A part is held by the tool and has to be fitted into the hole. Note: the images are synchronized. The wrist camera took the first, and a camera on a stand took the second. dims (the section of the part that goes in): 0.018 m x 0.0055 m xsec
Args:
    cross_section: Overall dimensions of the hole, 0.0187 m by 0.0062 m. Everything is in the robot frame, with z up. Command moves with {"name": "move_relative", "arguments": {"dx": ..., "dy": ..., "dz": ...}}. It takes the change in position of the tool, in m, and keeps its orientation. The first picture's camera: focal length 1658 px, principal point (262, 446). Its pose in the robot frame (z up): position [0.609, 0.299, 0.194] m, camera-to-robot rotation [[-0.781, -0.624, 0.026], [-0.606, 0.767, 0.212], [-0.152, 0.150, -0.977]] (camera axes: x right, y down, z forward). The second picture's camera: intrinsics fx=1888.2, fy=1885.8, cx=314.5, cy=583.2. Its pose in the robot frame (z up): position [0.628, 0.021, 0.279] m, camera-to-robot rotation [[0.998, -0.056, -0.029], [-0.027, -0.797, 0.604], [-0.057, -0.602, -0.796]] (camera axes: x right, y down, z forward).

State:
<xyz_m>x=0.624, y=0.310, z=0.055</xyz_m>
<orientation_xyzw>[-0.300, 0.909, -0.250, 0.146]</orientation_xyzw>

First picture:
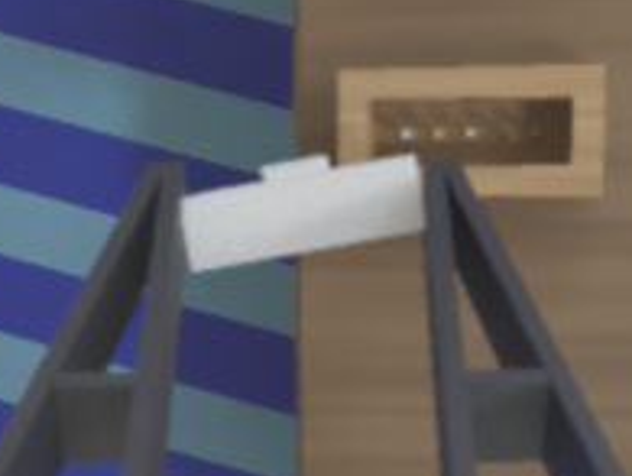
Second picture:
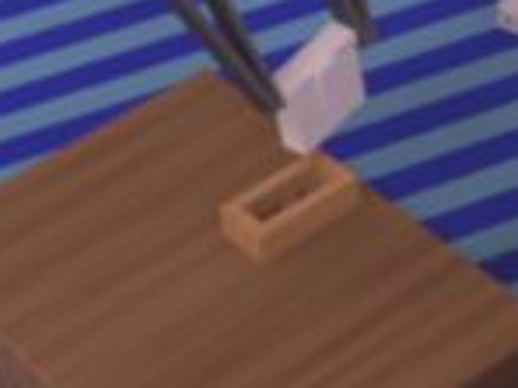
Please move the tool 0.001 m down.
{"name": "move_relative", "arguments": {"dx": 0.000, "dy": 0.000, "dz": -0.001}}
